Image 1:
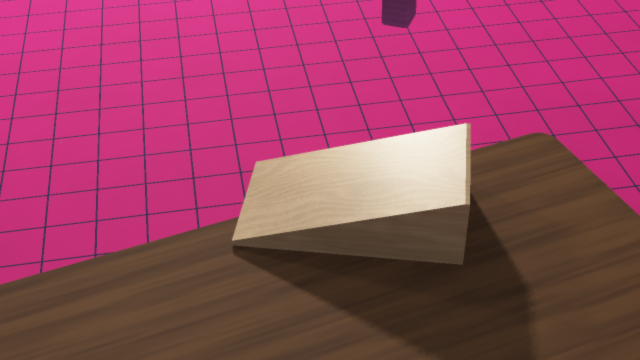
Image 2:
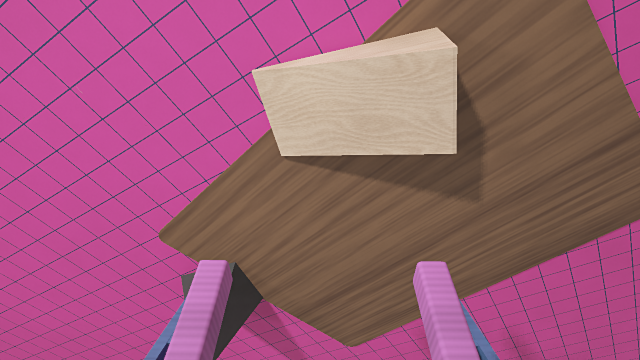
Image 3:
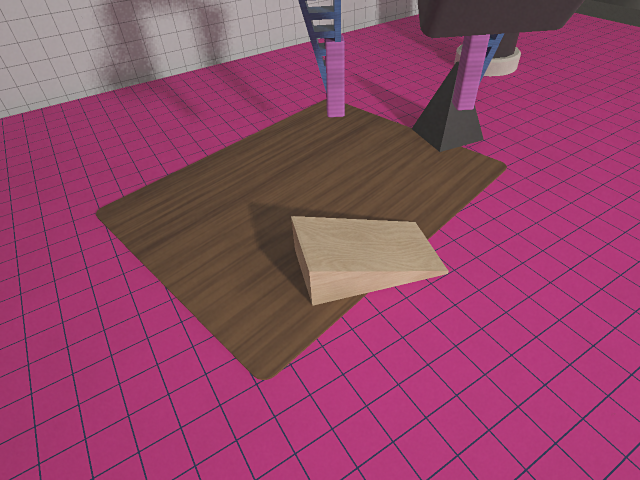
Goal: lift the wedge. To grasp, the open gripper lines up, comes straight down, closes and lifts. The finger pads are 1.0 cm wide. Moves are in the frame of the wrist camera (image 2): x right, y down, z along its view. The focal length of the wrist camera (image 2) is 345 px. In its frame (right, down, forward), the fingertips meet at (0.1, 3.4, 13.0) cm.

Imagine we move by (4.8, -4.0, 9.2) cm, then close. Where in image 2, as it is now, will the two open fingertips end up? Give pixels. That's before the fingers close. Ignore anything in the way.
(341, 170) and (449, 170)

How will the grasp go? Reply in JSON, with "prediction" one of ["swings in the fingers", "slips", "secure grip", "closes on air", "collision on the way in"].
{"prediction": "closes on air"}
